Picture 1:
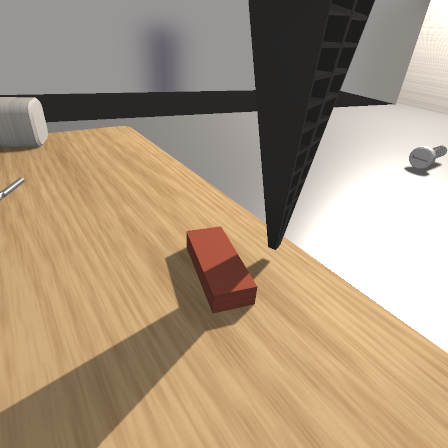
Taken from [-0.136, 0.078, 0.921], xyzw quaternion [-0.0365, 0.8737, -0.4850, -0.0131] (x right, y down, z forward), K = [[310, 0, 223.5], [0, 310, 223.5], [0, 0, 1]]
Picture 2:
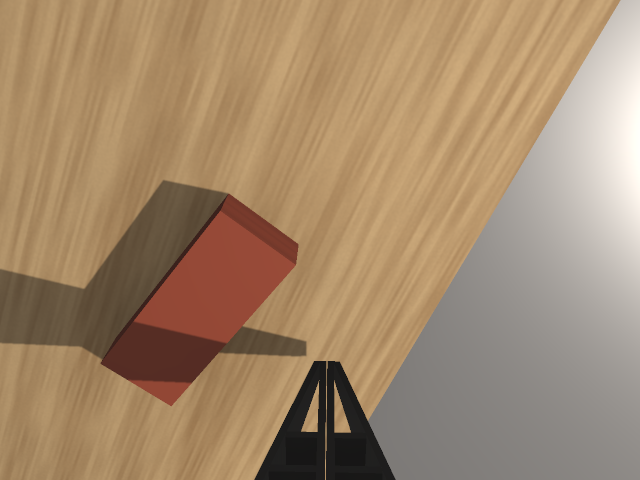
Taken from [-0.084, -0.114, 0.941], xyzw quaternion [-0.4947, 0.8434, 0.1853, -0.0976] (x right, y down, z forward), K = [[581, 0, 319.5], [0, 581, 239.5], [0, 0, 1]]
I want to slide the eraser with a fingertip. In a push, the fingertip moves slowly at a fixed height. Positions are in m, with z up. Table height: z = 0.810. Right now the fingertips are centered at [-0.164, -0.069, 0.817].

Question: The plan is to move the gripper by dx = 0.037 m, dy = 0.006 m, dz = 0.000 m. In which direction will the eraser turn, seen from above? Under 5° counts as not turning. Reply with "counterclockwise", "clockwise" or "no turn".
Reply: counterclockwise

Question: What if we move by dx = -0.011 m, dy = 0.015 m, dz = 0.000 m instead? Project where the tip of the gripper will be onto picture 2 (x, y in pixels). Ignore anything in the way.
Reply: [299, 418]
